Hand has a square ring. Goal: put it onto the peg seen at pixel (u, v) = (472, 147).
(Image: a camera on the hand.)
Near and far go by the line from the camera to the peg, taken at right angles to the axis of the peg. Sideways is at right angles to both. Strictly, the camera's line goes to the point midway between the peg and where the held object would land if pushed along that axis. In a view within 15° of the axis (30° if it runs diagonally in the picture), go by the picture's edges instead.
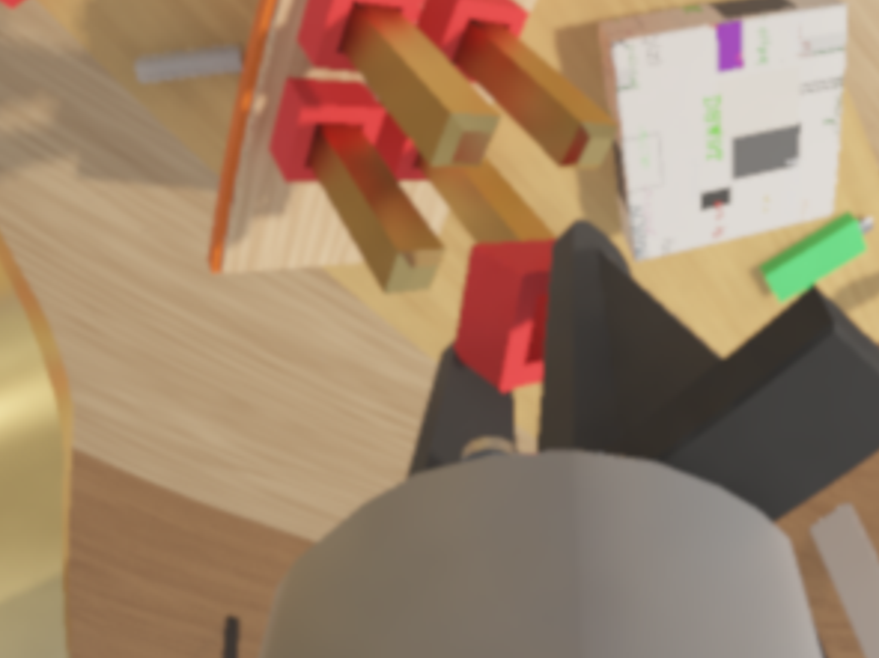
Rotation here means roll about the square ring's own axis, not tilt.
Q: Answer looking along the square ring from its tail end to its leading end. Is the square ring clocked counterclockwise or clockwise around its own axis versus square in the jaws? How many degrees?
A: 16.0° counterclockwise
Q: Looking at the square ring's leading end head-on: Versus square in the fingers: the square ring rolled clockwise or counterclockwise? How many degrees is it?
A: 16.0° clockwise
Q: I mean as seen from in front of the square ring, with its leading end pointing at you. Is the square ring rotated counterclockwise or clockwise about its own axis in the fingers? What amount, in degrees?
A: 16.0° clockwise
